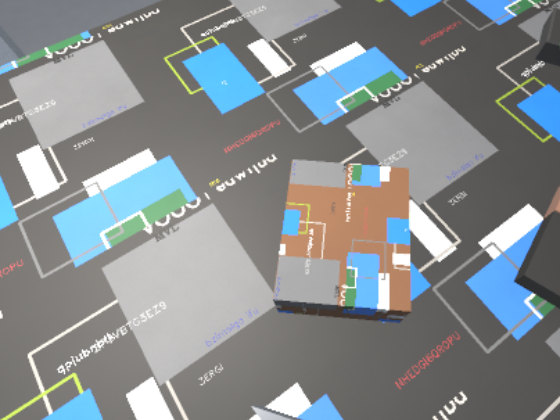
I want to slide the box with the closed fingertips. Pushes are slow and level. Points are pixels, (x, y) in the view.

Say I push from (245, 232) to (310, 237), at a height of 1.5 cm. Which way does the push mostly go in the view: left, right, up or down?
right

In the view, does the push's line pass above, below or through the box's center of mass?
Through it

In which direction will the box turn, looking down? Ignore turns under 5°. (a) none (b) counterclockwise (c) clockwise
a
